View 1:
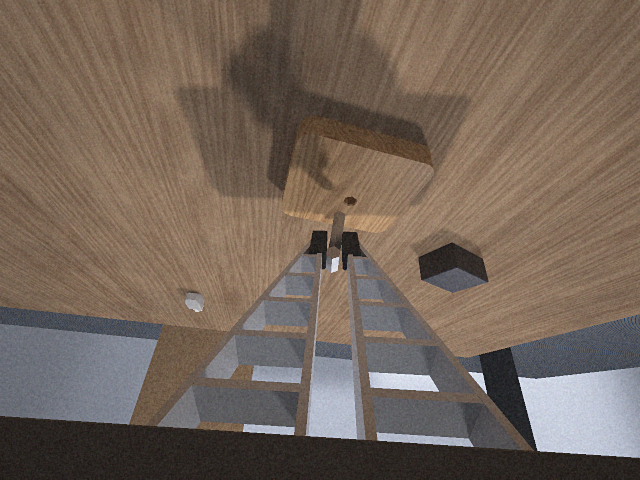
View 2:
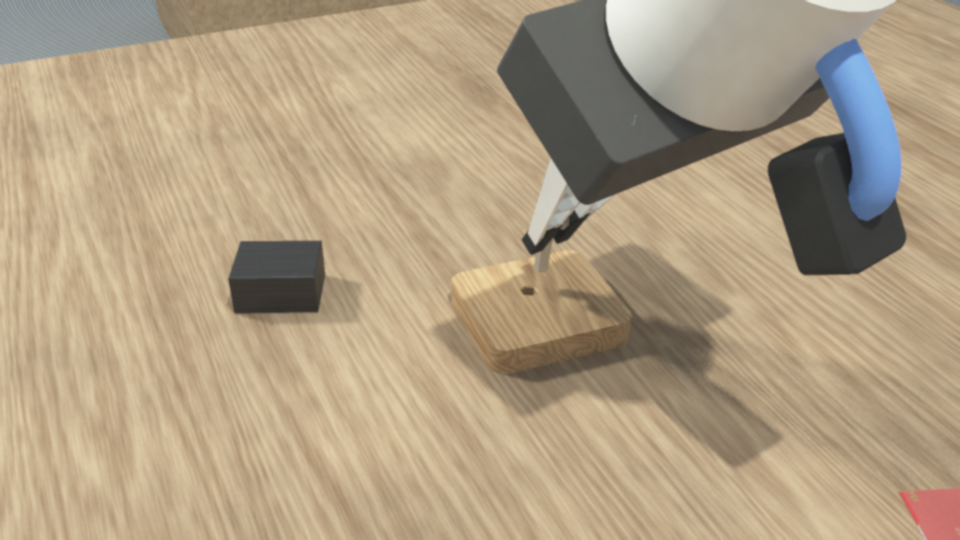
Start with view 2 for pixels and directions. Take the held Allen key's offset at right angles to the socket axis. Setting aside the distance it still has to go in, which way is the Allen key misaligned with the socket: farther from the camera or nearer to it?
Farther

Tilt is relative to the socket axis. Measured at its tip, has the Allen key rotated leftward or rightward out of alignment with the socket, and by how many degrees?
Leftward, 5.0°

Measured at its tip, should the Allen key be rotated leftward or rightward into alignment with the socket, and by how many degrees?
Rightward, 5.0°

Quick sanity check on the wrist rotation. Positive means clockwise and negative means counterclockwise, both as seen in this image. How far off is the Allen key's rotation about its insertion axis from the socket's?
-15.1°

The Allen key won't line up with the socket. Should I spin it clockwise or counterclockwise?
Spin it 15.1° clockwise.

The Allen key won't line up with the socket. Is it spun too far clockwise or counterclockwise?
It's spun 15.1° too far counterclockwise.

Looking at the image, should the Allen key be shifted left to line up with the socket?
Yes

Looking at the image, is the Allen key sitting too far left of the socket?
No
